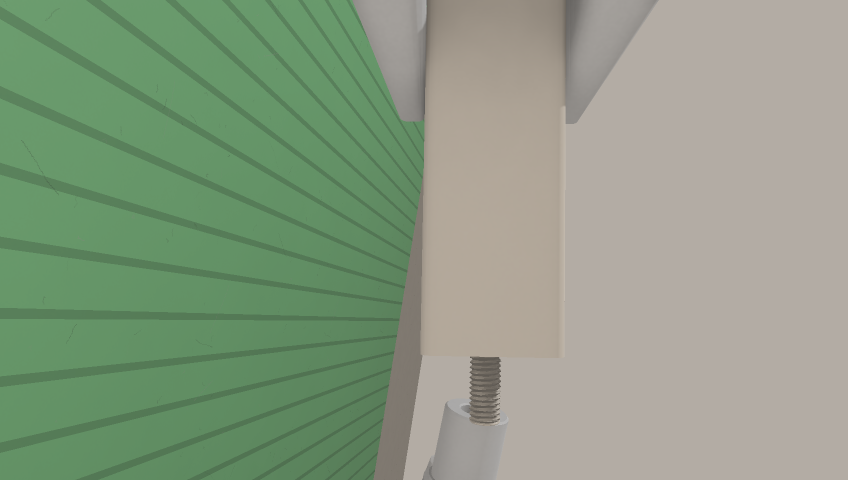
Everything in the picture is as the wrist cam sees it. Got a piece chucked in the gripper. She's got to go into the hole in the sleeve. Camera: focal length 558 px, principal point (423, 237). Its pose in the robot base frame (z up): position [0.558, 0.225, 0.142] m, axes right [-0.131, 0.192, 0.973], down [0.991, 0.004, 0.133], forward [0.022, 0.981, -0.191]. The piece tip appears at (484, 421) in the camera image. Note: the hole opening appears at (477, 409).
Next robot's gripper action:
Tilt the piece's back end 11.1° to the right and 2.8° nearer to the camera, pivoting on its tip. Shift the piece 1.9 mm to the left and 13.4 mm further from the camera. Then guide it straight in.

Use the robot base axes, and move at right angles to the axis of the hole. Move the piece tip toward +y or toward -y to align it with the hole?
+y

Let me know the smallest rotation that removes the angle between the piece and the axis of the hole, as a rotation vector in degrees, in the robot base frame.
[0, 11, 2]

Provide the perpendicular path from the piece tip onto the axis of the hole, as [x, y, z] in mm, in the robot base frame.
[-0.2, 13.4, -2.3]

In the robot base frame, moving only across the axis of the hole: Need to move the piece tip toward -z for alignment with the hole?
Yes
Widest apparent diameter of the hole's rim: 33 px
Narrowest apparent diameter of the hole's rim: 10 px
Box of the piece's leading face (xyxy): [469, 417, 500, 426]
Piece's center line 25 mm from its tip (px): (486, 288)
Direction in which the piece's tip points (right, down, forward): [-0.02, 1.00, -0.04]
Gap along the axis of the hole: 2.5 mm
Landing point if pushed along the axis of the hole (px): (482, 434)
